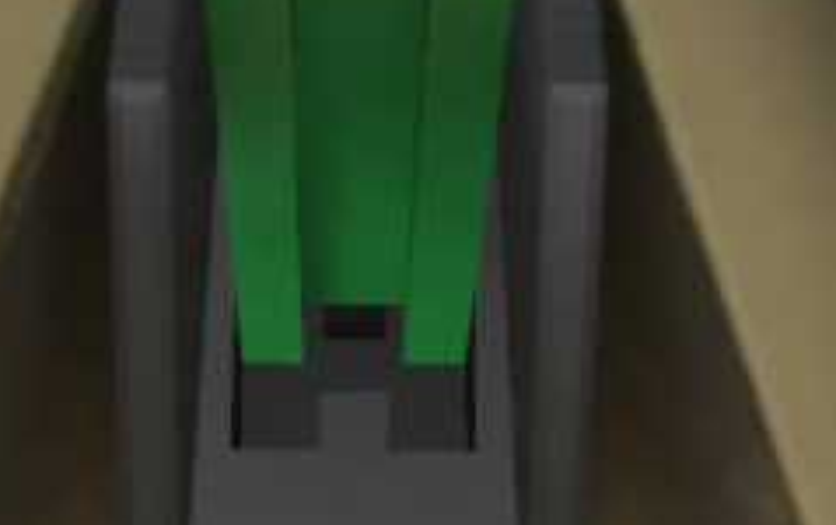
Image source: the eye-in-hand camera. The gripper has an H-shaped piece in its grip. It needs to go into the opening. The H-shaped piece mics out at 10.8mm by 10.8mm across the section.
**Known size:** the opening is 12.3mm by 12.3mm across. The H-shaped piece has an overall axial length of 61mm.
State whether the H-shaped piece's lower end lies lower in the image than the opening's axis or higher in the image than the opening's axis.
Higher
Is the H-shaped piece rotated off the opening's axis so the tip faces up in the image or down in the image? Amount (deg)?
Down, 0.2°
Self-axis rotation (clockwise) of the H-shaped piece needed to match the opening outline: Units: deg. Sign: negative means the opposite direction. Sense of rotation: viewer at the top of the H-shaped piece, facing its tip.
0.0
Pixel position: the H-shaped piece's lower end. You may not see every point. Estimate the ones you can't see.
(354, 255)
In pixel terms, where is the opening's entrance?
(354, 329)
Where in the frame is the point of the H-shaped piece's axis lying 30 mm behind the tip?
(358, 57)
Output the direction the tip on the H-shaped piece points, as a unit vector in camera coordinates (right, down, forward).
[-0.05, 0.42, 0.91]
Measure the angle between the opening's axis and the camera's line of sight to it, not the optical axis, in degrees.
14.3°
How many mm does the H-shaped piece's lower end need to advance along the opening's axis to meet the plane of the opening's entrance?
Unclear from nearly end-on: roughly 0 to 10 mm. A look from the side would help.
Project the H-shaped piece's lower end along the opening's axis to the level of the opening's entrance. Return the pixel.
(354, 289)
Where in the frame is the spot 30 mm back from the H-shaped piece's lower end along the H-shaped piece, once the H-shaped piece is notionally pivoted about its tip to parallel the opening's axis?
(356, 60)
